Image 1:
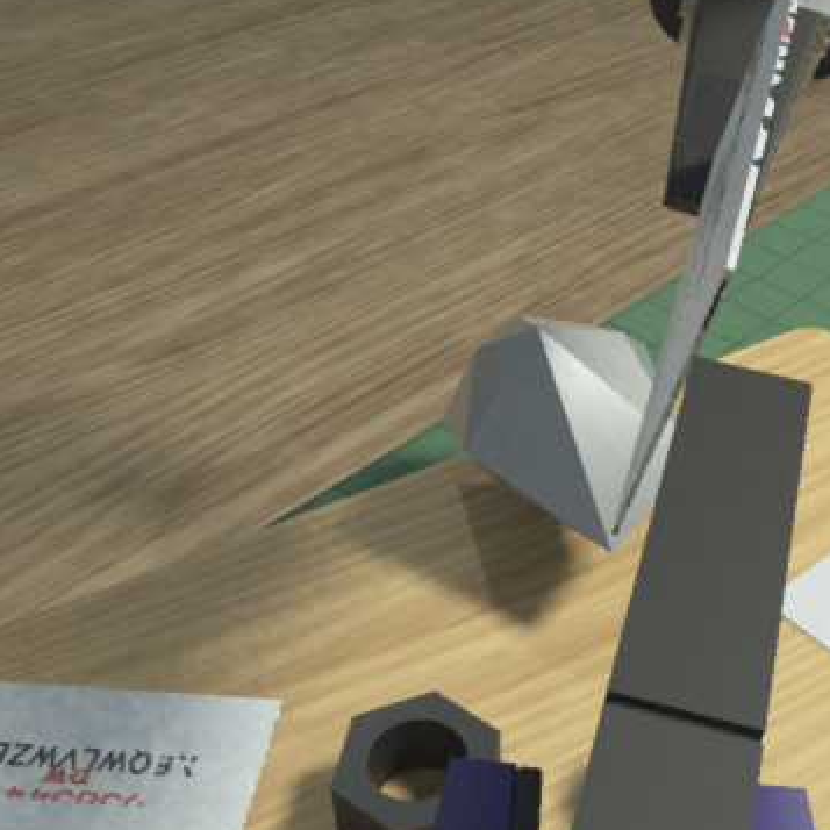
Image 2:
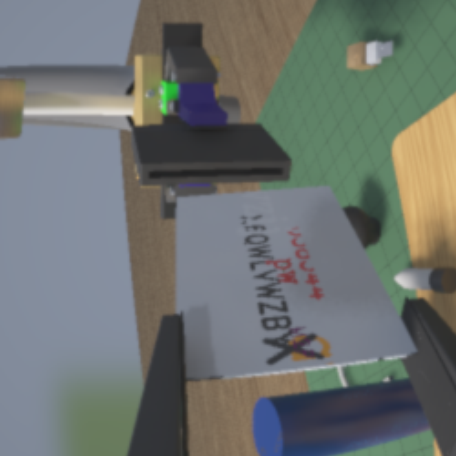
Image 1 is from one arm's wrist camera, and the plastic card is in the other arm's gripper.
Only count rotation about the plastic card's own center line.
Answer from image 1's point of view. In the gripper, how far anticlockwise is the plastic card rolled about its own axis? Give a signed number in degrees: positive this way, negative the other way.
-2.6

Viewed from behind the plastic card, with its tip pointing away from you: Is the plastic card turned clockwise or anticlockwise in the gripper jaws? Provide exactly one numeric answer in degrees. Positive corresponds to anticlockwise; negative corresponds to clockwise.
2.6

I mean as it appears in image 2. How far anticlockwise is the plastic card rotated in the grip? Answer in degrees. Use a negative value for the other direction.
2.6

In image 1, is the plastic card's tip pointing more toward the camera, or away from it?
Toward
